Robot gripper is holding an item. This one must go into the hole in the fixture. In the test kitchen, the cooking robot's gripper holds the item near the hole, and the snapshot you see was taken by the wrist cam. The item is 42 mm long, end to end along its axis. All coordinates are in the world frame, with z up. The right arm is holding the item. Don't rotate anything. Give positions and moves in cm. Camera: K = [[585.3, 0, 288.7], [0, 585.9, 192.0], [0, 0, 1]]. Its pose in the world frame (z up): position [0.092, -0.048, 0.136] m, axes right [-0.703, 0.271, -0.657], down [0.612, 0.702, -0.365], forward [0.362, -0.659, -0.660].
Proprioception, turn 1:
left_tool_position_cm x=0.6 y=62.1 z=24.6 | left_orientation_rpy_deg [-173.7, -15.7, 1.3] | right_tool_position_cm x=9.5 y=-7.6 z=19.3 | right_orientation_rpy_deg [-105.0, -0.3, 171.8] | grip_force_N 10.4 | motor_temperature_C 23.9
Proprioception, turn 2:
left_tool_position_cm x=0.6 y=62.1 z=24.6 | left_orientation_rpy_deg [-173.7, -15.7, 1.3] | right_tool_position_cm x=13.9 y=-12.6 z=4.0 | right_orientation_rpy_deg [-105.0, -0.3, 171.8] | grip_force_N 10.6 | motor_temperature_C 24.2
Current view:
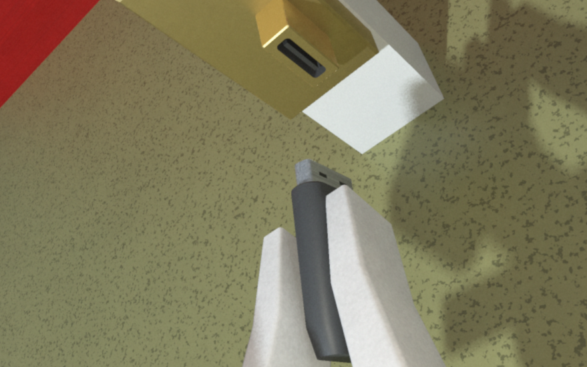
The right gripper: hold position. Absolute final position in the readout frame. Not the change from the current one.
x=13.9 y=-12.6 z=4.0
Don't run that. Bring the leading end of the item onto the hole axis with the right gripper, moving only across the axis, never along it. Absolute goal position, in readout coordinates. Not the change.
x=13.9 y=-12.6 z=3.4
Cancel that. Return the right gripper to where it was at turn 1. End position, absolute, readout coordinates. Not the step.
x=9.5 y=-7.6 z=19.3
